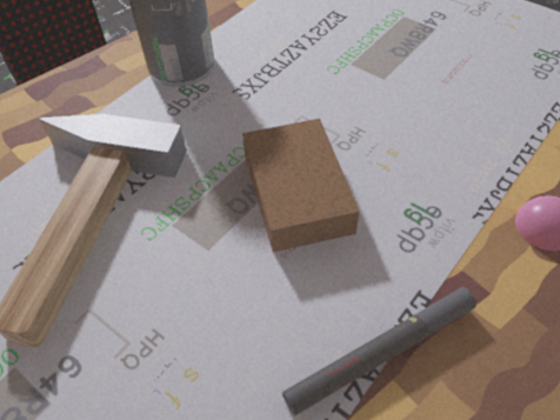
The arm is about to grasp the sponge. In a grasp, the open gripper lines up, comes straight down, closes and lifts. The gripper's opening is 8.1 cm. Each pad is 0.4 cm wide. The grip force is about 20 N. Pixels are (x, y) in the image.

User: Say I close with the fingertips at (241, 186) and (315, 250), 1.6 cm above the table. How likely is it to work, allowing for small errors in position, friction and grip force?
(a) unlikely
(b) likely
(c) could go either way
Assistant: a
